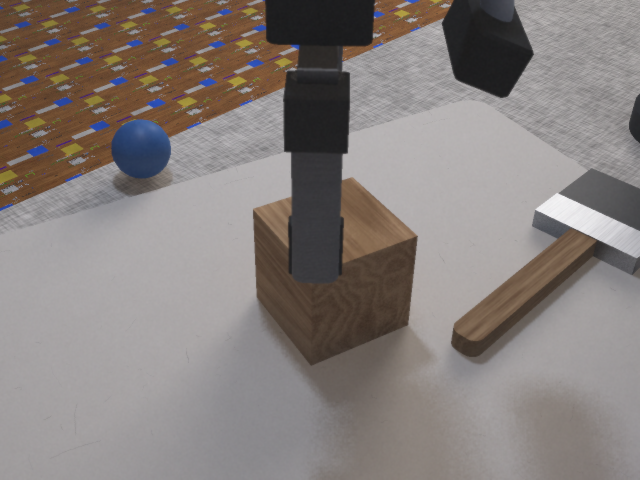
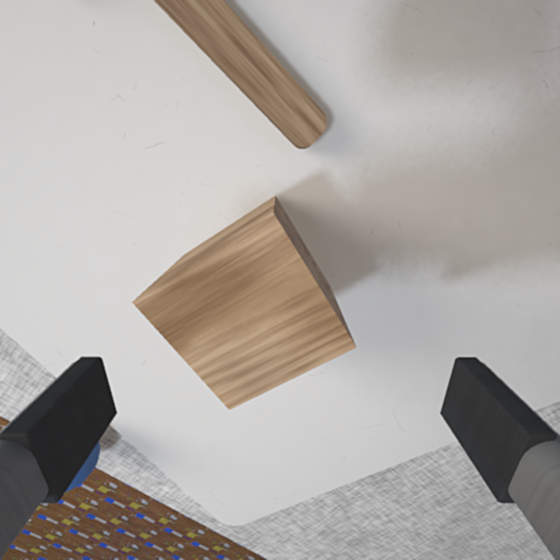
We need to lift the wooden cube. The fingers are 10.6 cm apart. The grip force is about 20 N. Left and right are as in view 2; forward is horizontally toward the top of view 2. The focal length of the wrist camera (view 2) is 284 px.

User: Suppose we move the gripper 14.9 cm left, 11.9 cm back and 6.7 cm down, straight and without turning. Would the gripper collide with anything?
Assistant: No.

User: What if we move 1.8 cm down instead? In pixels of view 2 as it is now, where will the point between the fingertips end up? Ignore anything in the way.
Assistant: [279, 351]

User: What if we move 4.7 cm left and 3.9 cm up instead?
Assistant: [27, 534]
